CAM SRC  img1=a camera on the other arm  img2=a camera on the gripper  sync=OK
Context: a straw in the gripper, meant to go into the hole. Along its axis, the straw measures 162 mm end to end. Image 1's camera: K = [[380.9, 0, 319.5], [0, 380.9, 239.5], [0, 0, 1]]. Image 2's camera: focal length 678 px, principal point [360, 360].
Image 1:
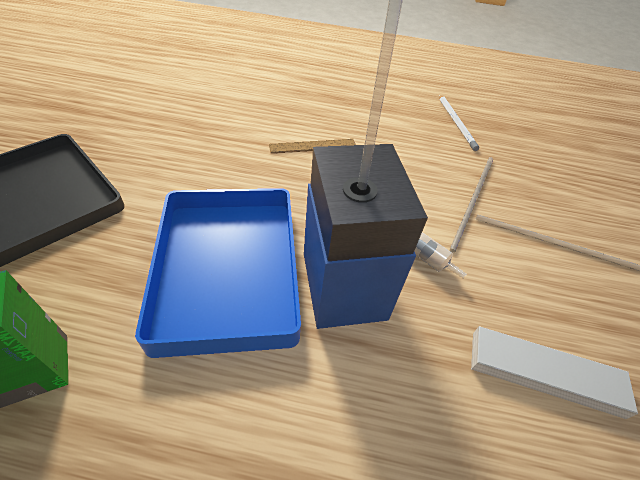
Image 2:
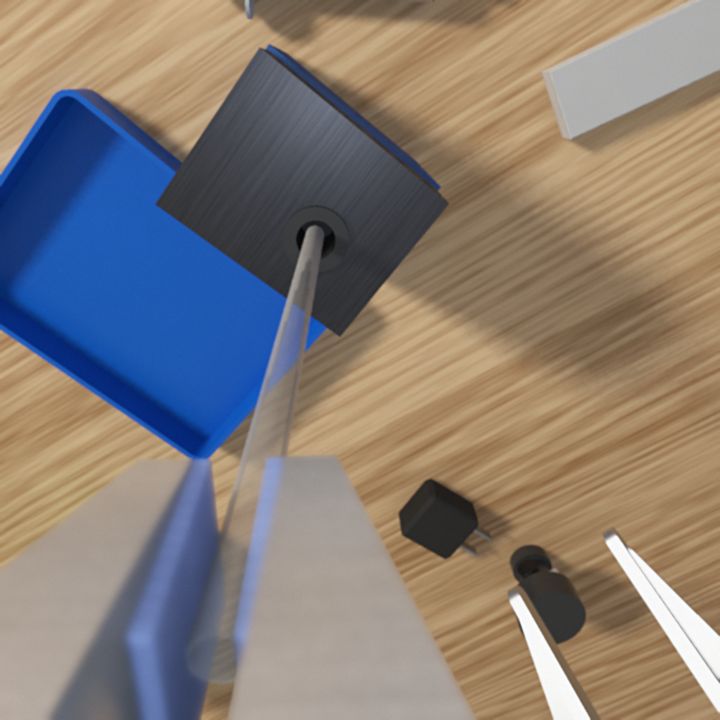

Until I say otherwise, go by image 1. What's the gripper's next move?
It's lined up and straight, so slide it straight in.
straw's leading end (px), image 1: [361, 186]
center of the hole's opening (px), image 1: [360, 188]
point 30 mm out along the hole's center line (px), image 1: [369, 145]
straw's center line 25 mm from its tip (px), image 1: [368, 150]
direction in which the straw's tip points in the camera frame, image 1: [-0.06, 0.66, 0.75]
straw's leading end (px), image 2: [315, 234]
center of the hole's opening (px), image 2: [315, 240]
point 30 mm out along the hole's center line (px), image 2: [312, 265]
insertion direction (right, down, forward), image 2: [-0.03, -0.38, 0.92]
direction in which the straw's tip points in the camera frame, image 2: [-0.01, -0.38, 0.92]
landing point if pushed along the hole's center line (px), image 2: [315, 234]
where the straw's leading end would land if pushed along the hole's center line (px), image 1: [361, 187]
